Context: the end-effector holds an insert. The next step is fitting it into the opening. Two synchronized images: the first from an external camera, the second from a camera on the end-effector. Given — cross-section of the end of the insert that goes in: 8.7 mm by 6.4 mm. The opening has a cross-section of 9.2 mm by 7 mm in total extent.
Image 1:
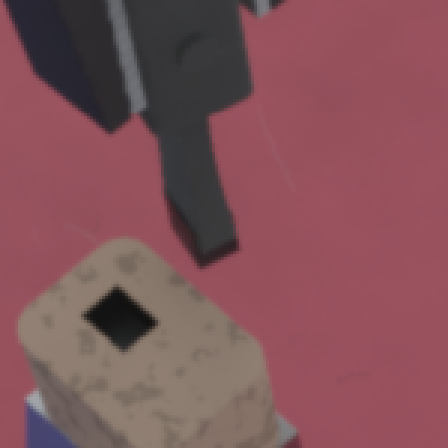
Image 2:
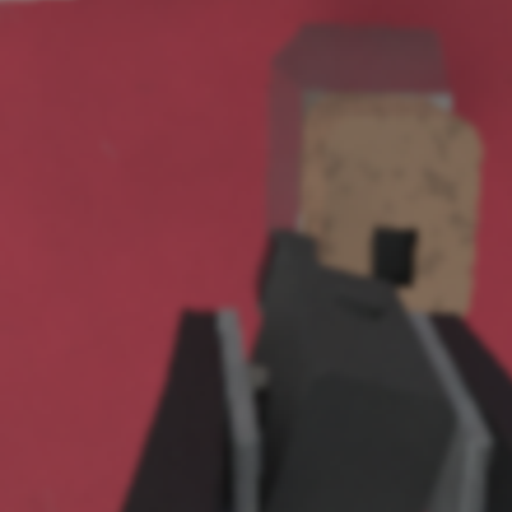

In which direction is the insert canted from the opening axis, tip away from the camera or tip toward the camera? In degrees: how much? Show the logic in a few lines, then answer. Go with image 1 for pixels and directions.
Tip at (206, 240)
30 mm back along its center line: (176, 105)
If it were straight, that would be at (176, 117)
The difference has a component of 11.6 px away from the camera
At about 6.16 px/mm, that's 11.6 / 6.16 = 1.9 mm
Its rear end leans asin(1.9 / 30) = 4° that way, so its tip points toward the camera
Answer: toward, 4°
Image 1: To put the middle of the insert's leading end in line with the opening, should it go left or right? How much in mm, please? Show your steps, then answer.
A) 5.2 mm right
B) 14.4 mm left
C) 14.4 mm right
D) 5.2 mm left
Tip at (206, 240), opening at (120, 318)
Gap along the axis ≈ 1.0 mm
Pushed straight in, it lands at (207, 244)
Its miss has a component of 102.9 px right
Scale that way ≈ 7.15 px/mm
Offset = 102.9 / 7.15 = 14.4 mm
Answer: B
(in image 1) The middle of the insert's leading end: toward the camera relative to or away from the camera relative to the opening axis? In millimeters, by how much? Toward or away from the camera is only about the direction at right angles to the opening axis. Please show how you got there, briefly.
Image 1: tip at (206, 240), opening at (120, 318)
Image 2: tip at (282, 259), opening at (393, 257)
Let g be the gap along the axis, d the offset away from image 1's camera, and s the offset to the right in image 1
s ≈ 14.4 mm
In image 1 it looks 7.1 mm out along the axis: 0.54 g + 0.84 d - 0.03 s = 7.1
In image 2 it looks -12.6 mm across the axis (right is positive): -0.94 d - 0.33 s = -12.6
Solving: g = 1.0 mm, d = 8.3 mm
Answer: away, 8.3 mm
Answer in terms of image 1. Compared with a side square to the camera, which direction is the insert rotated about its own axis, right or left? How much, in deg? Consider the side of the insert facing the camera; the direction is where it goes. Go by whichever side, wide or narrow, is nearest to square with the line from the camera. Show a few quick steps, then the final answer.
Across its tip, its midline runs from (187, 250) to (225, 231)
Square to the camera, that would run from (184, 245) to (227, 236)
So it's rolled about 18° right
Answer: right, 18°
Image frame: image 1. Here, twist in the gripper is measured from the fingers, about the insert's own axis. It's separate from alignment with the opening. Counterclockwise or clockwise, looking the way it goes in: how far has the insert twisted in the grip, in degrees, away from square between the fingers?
clockwise, 14 degrees
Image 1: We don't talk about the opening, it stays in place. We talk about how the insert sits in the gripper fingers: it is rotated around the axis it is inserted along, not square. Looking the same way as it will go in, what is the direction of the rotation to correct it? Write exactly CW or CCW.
CCW
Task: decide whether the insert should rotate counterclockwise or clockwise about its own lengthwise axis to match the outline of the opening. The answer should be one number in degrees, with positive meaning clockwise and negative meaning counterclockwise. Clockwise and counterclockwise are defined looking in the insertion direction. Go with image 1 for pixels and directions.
-14
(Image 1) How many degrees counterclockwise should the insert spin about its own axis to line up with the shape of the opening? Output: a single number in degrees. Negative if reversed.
14
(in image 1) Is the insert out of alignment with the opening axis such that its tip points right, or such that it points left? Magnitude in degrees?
left, 1°
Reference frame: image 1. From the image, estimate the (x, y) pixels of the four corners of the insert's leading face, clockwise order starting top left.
(173, 230), (211, 211), (238, 251), (200, 270)
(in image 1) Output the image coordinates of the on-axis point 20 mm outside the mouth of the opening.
(97, 241)
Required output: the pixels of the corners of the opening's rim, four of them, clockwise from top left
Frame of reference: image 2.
(371, 226), (418, 227), (414, 288), (368, 287)
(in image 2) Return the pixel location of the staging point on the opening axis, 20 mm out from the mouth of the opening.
(424, 296)
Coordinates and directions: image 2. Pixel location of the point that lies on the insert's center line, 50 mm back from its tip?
(321, 397)
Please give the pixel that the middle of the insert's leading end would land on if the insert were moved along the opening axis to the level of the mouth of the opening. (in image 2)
(281, 257)
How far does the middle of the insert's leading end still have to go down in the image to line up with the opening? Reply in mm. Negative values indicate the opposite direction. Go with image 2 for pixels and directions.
0.0
